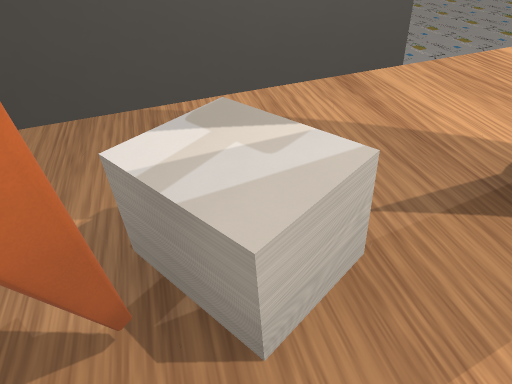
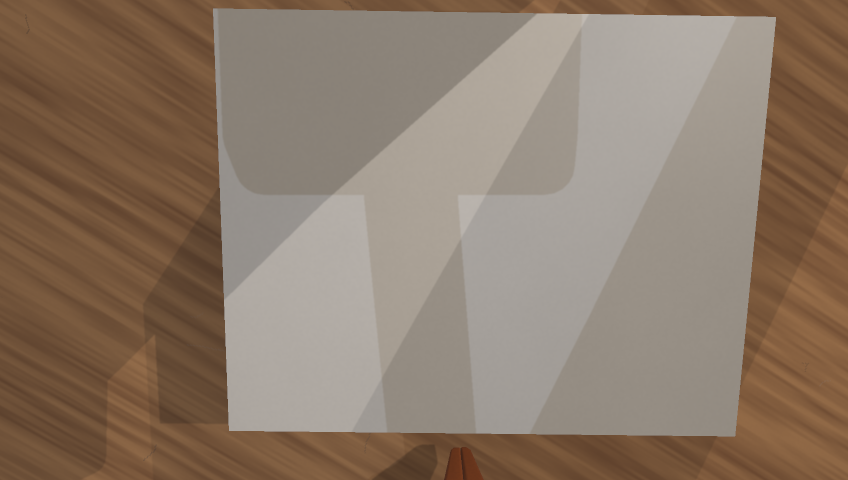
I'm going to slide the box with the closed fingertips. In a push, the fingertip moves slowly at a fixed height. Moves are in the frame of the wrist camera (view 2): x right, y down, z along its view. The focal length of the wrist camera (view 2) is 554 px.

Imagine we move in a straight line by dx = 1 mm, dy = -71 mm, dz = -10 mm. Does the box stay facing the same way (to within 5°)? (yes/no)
yes
